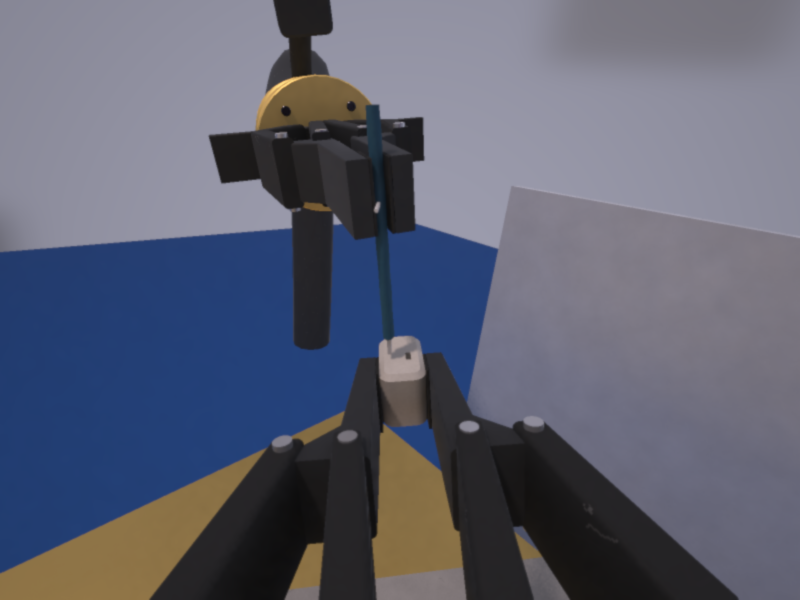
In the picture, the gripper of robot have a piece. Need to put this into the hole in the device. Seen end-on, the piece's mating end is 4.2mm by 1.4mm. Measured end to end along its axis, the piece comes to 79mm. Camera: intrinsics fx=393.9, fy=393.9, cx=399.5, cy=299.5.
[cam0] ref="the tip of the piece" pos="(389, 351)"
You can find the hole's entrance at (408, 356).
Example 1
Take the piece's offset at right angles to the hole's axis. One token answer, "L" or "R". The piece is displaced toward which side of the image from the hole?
L
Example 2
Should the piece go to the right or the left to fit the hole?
It should go to the right.
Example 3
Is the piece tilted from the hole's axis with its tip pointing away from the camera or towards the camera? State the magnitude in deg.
Away, 0.9°
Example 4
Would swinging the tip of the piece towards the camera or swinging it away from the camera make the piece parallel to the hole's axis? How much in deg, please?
Towards, 0.9°
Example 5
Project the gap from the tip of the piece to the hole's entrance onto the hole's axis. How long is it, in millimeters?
2.4 mm
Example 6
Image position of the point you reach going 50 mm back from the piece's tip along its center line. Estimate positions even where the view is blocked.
(379, 209)
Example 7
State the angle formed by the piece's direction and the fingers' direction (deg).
85.6°
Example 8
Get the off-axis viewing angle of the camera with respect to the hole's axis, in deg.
58.7°
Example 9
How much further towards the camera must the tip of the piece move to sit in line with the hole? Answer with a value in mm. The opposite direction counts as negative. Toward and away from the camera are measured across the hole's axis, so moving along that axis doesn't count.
0.0
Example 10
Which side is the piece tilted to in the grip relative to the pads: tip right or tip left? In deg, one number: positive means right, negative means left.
-1.6
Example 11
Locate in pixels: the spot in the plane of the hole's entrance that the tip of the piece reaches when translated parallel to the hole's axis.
(390, 357)
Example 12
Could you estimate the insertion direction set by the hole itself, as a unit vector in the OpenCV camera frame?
[0.06, 0.92, 0.39]
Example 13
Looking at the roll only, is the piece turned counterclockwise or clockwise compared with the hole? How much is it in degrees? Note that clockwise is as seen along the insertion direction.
Hard to tell from this view: probably between 27.0° clockwise and 12.0° counterclockwise. A closer look or another angle would help.
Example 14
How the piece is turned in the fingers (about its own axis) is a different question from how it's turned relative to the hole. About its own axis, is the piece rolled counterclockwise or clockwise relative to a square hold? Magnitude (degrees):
Hard to tell from this view: probably between 49.0° clockwise and 10.0° clockwise. A closer look or another angle would help.
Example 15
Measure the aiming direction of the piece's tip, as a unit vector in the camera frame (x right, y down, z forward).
[0.05, 0.91, 0.41]
